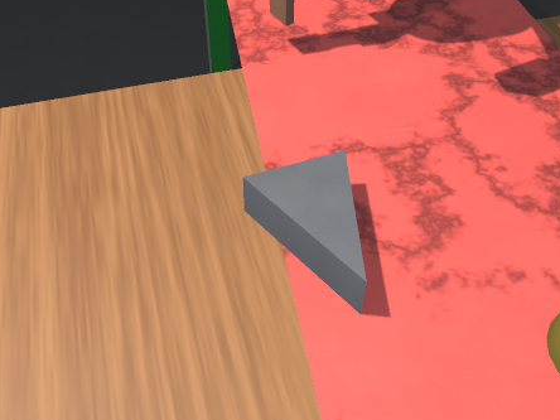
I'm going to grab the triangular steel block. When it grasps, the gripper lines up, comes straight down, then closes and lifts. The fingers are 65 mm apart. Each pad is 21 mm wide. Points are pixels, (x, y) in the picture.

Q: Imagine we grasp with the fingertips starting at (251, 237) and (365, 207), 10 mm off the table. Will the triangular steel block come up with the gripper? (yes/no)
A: yes
